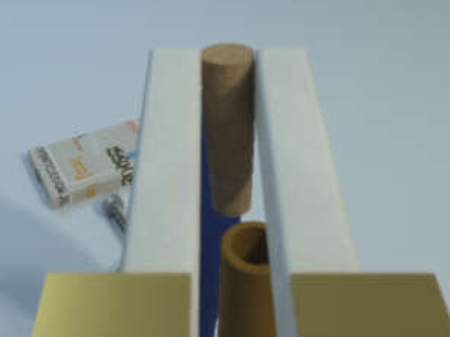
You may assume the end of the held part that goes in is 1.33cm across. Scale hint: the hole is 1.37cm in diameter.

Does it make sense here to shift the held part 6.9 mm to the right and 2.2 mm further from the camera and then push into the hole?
No. Swing the held part's top 4 degrees to the right and 5 degrees nearer to the camera, pivoting on its tip. Then make that move, and slide it straight in.

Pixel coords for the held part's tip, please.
(232, 204)

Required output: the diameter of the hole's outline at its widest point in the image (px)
50 px

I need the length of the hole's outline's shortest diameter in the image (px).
37 px

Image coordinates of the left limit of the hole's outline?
(230, 242)

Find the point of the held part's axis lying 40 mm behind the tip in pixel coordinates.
(227, 61)

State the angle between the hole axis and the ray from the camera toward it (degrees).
48 degrees

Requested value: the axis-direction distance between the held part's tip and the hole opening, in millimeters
13.9 mm

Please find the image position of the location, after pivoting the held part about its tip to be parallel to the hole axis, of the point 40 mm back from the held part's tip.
(238, 68)

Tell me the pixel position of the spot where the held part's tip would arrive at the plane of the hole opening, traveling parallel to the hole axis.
(230, 248)
